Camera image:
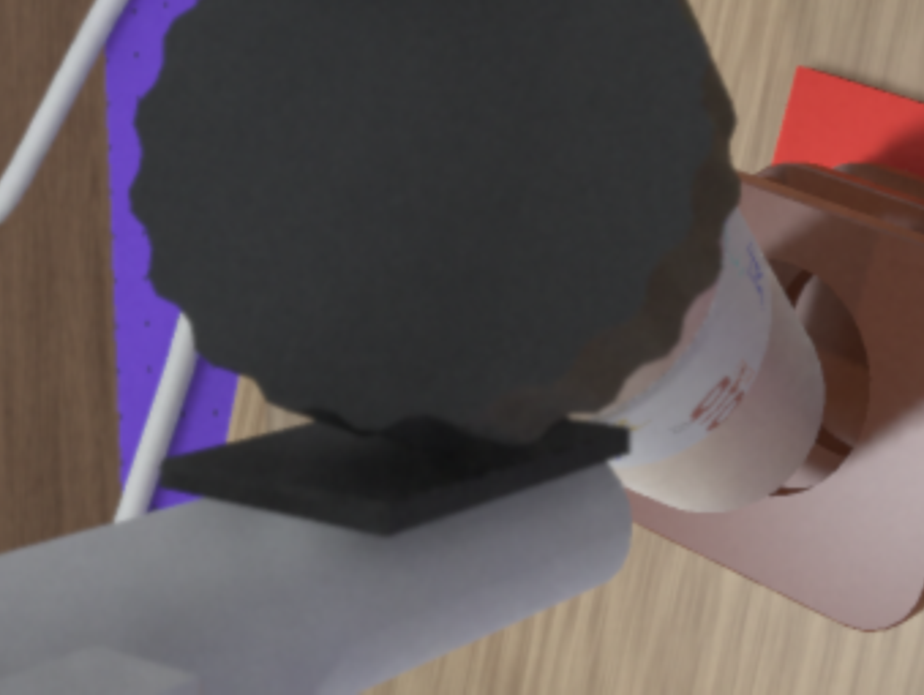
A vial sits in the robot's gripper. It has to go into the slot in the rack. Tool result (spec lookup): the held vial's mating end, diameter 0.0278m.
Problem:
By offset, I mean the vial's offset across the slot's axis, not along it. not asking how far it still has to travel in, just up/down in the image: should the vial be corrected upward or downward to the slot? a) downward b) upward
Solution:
b
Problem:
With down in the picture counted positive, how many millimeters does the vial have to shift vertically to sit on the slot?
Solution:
-1.0 mm
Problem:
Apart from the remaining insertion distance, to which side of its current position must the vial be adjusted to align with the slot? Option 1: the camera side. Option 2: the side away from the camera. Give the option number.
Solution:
1
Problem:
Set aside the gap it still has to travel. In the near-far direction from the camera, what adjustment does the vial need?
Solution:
Move it nearer the camera.
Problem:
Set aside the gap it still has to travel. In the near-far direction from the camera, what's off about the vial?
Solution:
It's too far from the camera.
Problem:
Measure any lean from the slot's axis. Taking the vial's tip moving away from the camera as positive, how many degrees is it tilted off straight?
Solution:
26°
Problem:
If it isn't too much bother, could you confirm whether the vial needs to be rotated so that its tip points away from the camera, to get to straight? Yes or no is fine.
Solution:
No
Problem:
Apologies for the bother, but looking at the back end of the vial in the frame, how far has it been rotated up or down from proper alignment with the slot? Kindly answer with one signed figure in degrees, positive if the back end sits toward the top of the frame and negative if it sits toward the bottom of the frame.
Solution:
+10°
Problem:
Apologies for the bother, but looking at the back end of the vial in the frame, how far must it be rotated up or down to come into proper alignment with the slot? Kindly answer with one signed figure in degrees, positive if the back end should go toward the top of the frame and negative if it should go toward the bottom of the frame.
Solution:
-10°
